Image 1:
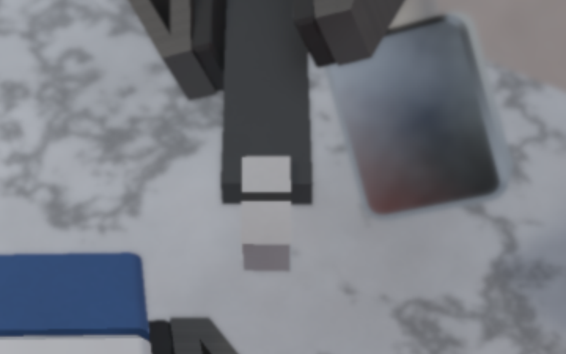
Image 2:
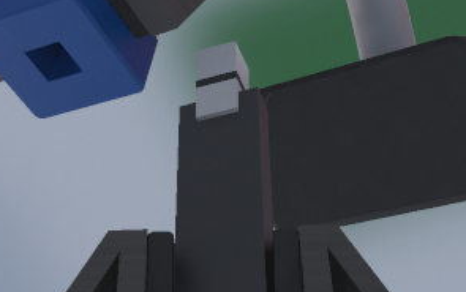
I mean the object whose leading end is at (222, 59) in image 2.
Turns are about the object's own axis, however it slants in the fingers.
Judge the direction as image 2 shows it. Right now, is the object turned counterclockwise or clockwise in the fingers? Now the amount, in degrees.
18.4° counterclockwise

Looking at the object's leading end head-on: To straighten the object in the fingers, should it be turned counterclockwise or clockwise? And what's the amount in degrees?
18.4° counterclockwise

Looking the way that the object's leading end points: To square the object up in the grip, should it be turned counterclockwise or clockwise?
Clockwise

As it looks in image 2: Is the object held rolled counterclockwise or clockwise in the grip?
Counterclockwise
